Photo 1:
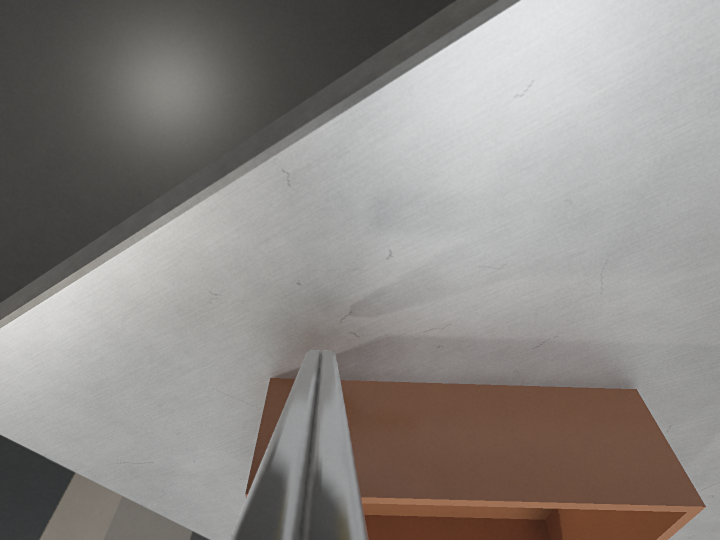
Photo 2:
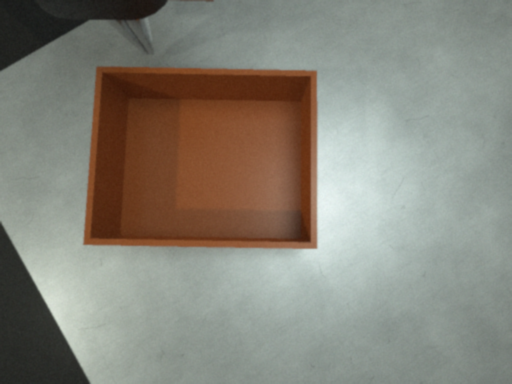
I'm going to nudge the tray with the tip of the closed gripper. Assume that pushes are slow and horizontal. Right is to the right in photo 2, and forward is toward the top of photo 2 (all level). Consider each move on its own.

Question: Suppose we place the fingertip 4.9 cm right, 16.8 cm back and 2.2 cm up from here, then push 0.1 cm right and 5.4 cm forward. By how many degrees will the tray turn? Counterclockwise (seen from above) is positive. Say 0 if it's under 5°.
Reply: 0

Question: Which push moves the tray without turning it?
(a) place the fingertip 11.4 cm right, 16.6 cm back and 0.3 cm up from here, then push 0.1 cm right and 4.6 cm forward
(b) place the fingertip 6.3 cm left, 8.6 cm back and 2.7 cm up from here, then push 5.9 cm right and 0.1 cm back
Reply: (b)

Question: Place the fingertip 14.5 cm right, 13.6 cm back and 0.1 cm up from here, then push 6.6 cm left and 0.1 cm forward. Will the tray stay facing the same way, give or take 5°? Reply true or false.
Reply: false

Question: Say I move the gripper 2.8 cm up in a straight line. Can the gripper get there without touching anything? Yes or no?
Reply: Yes

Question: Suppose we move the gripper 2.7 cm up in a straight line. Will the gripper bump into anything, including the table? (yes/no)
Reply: no

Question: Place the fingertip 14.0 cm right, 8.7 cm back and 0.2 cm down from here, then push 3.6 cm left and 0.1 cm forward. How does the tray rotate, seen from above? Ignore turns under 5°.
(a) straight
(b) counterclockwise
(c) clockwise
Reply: a

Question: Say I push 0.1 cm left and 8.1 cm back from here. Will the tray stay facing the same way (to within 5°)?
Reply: No

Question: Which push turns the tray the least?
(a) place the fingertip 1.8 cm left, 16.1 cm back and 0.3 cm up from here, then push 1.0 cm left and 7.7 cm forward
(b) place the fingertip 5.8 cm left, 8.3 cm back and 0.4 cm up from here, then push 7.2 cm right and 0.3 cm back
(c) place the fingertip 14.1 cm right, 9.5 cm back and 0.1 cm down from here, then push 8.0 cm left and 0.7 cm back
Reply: (b)

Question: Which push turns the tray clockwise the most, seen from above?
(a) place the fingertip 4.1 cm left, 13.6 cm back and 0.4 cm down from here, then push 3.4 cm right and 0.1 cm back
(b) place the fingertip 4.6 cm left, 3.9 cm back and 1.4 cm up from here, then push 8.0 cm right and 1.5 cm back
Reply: (b)

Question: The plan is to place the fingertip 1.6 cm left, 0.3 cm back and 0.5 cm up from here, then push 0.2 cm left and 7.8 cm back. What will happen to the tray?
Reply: It slides, and turns counterclockwise by about 25° (seen from above).
